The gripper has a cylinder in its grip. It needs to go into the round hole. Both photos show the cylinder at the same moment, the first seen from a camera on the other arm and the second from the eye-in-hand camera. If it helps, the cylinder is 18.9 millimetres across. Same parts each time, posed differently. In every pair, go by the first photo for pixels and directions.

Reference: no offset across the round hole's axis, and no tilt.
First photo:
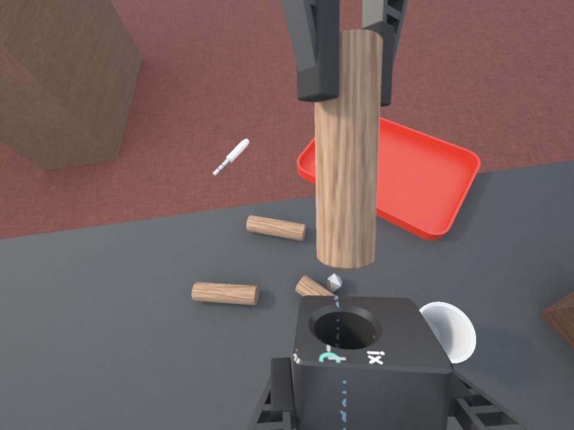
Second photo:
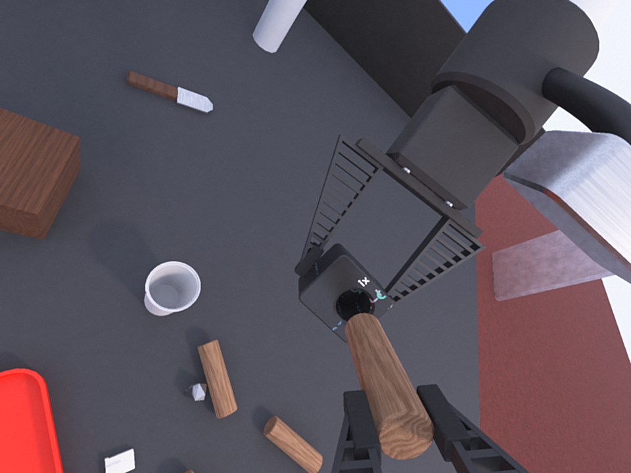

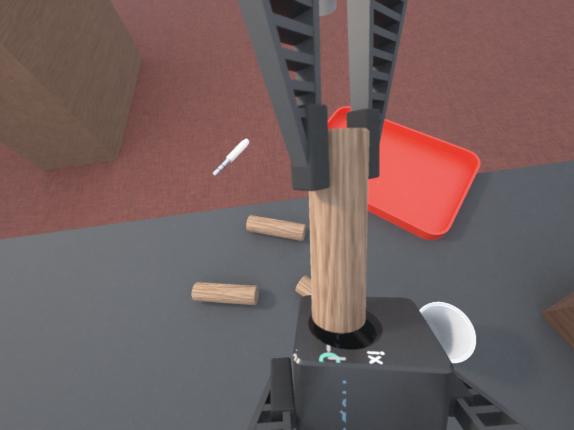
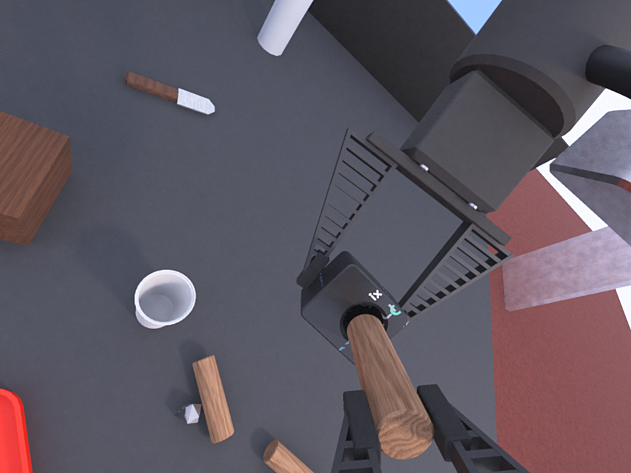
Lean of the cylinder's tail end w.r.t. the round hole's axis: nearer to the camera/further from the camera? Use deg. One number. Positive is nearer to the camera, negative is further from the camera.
0
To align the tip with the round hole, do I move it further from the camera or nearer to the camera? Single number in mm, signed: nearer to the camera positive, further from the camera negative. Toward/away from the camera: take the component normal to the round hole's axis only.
1
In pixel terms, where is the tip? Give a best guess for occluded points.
x=338, y=318
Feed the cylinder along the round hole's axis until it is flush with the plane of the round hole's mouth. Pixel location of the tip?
x=338, y=321

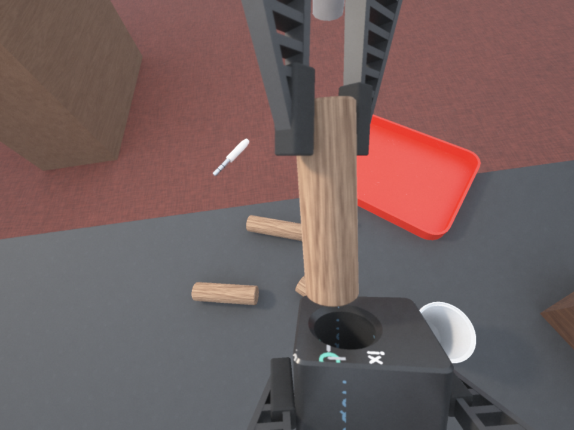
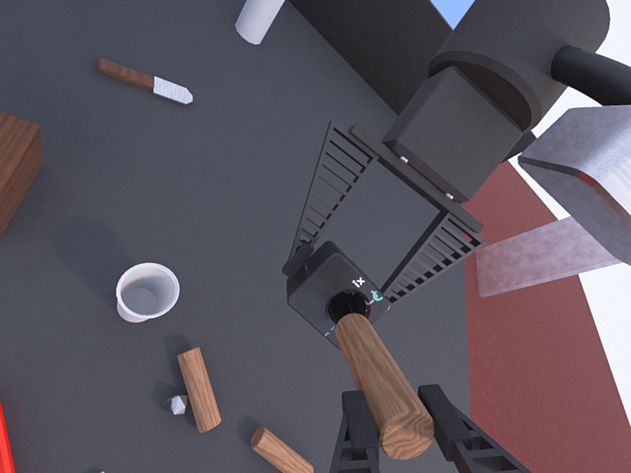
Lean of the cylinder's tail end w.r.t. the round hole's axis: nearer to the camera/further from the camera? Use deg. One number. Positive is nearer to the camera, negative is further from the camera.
2
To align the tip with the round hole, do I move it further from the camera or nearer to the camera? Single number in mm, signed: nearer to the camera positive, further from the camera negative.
3
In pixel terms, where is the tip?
x=331, y=293
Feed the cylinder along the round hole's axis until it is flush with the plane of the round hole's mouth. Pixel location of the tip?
x=331, y=317
